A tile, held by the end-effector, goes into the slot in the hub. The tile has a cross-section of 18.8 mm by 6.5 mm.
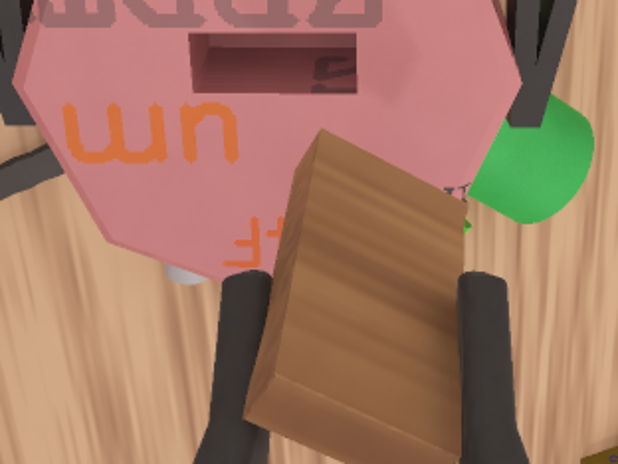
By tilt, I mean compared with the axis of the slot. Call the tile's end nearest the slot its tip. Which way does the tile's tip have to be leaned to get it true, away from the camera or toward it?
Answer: Away
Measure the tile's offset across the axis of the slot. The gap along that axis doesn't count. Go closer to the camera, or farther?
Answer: Closer.
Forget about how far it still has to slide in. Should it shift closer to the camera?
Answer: Yes
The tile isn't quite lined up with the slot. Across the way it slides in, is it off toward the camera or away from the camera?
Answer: away
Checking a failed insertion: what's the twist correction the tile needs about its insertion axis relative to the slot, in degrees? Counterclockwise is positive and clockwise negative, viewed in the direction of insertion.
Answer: 30°
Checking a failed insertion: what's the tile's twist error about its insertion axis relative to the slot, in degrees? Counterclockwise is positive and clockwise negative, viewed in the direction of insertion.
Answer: -30°
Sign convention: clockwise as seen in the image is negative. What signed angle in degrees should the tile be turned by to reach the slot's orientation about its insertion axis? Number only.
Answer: 30
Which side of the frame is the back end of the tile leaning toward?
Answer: Left
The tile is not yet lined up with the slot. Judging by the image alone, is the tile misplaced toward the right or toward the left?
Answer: Toward the right
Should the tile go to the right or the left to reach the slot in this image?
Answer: The left
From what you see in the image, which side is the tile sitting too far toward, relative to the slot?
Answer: The right
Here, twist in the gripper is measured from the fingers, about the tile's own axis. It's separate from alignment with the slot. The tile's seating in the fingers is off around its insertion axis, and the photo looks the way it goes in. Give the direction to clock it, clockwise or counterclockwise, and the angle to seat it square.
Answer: counterclockwise, 29°
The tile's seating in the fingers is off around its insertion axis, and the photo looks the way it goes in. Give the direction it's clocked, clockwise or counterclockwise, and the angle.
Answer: clockwise, 29°
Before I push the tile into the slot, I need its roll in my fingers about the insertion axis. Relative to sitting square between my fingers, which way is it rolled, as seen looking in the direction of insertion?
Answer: Clockwise
